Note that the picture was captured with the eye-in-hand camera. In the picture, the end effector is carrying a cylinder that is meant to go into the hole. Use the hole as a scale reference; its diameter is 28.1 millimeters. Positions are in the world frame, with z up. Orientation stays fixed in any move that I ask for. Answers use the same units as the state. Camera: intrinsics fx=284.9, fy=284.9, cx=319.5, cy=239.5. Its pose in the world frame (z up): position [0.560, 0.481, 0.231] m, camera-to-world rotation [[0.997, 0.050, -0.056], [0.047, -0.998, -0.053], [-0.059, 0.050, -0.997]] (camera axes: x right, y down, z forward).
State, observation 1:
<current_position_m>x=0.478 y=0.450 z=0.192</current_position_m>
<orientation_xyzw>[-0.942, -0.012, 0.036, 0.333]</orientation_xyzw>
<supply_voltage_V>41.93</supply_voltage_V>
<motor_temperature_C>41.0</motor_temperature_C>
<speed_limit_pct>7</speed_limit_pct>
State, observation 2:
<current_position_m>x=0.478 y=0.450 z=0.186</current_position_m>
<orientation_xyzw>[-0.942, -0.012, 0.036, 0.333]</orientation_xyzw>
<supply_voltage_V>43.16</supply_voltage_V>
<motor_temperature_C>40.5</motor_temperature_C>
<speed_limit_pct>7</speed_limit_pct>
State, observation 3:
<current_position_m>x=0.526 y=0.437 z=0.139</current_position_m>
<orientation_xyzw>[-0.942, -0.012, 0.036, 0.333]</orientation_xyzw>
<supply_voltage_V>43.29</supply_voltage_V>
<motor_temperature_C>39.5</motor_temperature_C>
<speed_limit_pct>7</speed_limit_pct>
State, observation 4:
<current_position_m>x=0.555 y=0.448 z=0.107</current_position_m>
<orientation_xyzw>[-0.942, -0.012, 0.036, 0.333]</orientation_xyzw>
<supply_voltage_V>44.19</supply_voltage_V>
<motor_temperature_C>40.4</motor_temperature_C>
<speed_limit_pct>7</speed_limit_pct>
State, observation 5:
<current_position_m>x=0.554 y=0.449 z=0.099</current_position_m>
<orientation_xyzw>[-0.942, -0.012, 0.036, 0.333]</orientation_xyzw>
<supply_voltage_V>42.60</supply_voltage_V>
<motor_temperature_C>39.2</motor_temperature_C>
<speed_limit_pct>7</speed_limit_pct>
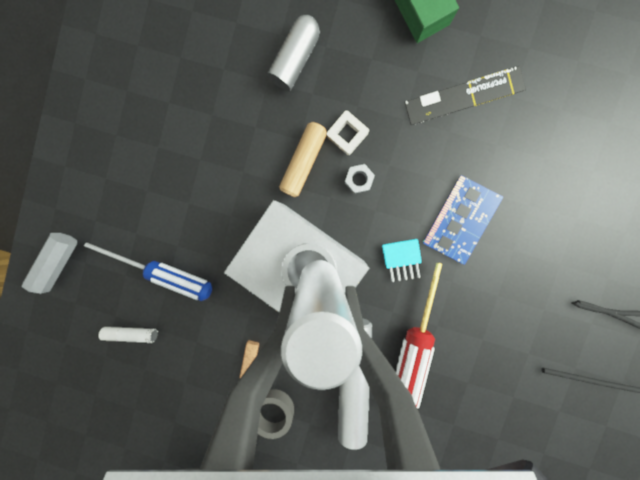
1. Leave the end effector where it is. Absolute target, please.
x=0.554 y=0.449 z=0.099
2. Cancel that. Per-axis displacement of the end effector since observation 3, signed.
x=0.028 y=0.012 z=-0.040
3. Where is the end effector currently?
x=0.554 y=0.449 z=0.099
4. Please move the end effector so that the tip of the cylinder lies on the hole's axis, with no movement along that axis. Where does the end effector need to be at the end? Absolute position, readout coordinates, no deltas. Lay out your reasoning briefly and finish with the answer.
Now at x=0.554 y=0.449 z=0.099
Move by x=-0.008 y=0.002 z=0.000
x: 0.554 - 0.008 = 0.546
y: 0.449 + 0.002 = 0.451
z: 0.099 + 0.000 = 0.099
Answer: x=0.546 y=0.451 z=0.099
